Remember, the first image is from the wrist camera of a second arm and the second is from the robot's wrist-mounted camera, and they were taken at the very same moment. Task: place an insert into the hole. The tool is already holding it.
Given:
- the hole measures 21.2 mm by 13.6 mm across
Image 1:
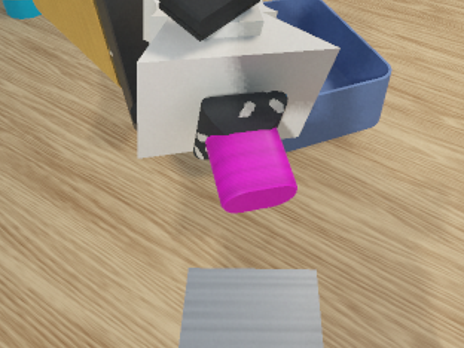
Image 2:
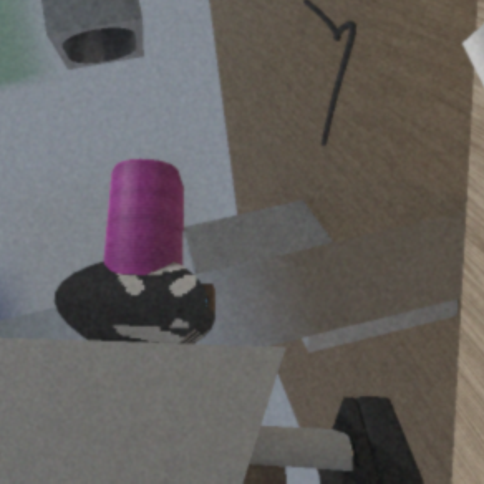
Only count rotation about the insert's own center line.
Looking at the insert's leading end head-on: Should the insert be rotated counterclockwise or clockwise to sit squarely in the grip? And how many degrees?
8° counterclockwise
